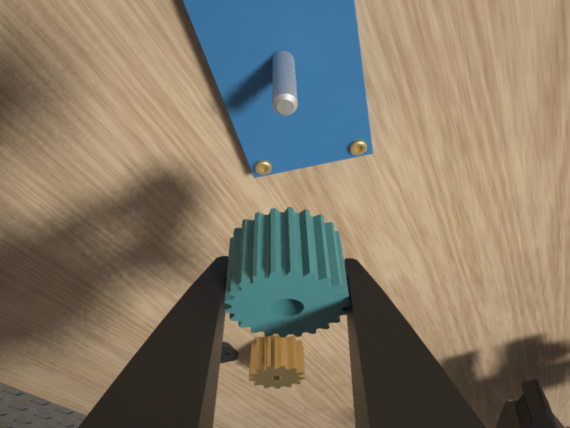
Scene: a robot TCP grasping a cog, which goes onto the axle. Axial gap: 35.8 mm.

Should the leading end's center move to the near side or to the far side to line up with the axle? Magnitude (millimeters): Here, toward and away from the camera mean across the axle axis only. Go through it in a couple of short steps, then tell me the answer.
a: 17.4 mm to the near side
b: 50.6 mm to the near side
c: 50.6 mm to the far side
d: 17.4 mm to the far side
Leading end at [285, 245], axle at [285, 107]
Gap along the axis ≈ 35.8 mm
Pushed straight on, it lands at [282, 156]
Its miss has a component of 48.8 px to the far side
Scale that way ≈ 2.8 px/mm
Offset = 48.8 / 2.8 = 17.4 mm
Answer: a

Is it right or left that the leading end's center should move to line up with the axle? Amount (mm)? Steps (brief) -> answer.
Leading end at [285, 245], axle at [285, 107]
Gap along the axis ≈ 35.8 mm
Pushed straight on, it lands at [282, 156]
Its miss has a component of 4.2 px left
Scale that way ≈ 3.38 px/mm
Offset = 4.2 / 3.38 = 1.2 mm
Answer: 1.2 mm right

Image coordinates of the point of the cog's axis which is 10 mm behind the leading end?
[286, 278]

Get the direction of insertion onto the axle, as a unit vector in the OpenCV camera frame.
[-0.02, -0.73, 0.69]

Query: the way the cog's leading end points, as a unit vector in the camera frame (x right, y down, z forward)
[-0.02, -0.73, 0.69]
